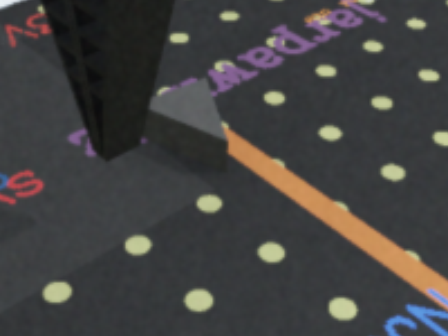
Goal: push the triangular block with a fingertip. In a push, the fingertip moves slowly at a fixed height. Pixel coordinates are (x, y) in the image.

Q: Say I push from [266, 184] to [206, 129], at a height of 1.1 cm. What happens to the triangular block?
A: It slides along with almost no turn.
